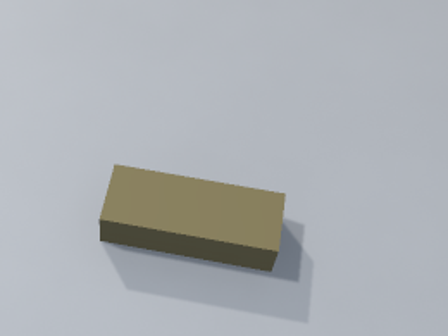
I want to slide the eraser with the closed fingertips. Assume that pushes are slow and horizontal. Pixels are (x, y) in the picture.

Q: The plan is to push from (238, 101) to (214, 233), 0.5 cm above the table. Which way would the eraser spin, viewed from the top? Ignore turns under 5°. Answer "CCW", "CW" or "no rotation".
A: CW
